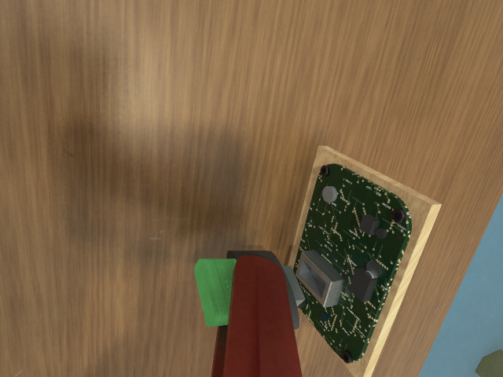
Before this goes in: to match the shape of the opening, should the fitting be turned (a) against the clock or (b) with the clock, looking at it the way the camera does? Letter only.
a
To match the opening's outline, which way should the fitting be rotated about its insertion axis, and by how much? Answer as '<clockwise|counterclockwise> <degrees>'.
counterclockwise 22.0
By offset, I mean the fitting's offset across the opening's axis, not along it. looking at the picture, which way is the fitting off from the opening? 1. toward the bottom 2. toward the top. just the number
1
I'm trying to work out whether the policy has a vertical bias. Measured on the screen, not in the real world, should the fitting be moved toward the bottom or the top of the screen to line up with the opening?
Top
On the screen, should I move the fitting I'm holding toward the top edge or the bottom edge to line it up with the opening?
top
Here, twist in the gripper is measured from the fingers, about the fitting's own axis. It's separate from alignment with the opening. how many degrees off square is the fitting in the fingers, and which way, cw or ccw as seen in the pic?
22.0° cw
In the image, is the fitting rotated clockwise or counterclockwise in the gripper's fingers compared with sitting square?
clockwise
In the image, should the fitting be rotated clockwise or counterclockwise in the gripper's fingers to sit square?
counterclockwise
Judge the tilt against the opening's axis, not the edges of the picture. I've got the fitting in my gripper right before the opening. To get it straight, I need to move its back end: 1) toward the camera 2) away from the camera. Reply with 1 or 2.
2
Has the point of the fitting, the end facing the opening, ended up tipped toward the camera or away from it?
Away from it
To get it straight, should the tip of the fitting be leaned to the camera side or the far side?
Lean it 5.0° to the camera side.
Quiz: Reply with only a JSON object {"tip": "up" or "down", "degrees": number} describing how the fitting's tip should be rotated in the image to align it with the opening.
{"tip": "up", "degrees": 5.5}
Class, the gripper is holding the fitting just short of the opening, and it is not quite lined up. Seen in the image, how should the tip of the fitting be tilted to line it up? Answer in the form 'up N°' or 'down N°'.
up 5.5°
